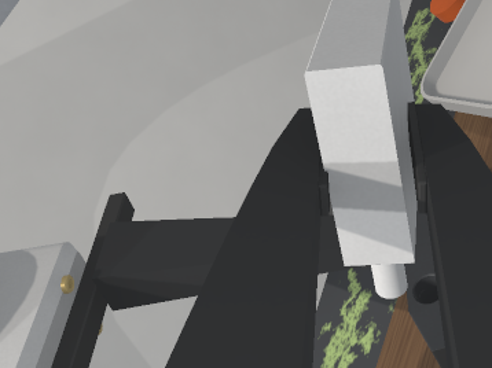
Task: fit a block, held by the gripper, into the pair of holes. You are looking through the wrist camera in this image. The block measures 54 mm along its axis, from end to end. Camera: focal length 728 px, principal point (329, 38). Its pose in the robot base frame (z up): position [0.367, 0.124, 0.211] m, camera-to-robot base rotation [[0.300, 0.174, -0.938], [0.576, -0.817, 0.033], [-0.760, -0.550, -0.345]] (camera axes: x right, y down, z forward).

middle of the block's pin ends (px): (395, 245)
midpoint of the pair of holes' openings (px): (422, 239)
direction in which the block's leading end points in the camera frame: [0.17, 0.91, 0.39]
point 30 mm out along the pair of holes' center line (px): (375, 149)
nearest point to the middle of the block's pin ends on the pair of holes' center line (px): (412, 220)
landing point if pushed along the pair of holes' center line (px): (405, 264)

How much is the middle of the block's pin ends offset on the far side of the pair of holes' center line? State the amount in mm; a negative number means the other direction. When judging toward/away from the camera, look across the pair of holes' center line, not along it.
-4.0

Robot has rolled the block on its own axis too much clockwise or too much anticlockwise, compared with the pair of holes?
clockwise

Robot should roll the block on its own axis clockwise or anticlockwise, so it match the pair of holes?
anticlockwise

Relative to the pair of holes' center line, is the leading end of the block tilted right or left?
left

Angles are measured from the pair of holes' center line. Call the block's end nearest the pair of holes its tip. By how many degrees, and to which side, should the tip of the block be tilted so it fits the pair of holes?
15° to the right

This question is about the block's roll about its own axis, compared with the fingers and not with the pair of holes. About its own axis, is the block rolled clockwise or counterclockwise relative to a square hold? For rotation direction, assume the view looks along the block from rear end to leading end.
clockwise

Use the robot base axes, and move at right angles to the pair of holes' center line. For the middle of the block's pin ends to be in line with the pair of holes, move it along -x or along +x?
-x

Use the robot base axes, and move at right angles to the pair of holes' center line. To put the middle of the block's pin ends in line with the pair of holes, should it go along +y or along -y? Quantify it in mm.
+y, 6.2 mm

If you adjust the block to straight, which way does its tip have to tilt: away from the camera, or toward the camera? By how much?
Away from the camera, 7 degrees

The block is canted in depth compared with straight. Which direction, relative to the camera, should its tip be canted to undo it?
Away from the camera

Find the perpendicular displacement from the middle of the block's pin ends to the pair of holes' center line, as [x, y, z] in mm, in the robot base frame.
[-2.9, 6.2, -1.9]

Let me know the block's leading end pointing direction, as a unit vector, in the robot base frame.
[-0.15, -0.63, -0.76]

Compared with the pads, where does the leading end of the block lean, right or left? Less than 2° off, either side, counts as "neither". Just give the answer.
right
